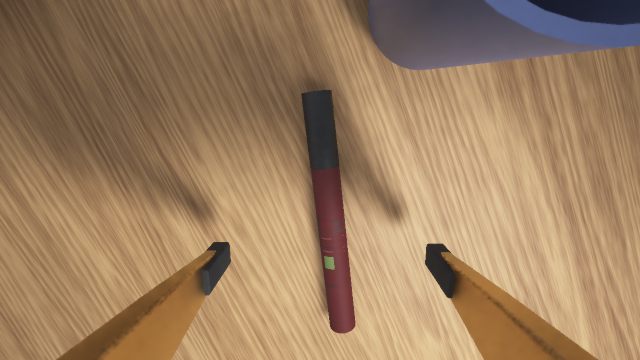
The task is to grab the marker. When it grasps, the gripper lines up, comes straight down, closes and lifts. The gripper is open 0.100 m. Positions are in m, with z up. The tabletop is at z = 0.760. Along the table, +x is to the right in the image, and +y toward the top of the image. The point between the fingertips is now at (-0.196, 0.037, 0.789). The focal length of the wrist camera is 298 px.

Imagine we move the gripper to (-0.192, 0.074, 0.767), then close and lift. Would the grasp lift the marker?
Yes

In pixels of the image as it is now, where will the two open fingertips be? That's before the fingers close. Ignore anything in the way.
(246, 174) and (426, 174)

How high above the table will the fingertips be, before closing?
0.007 m
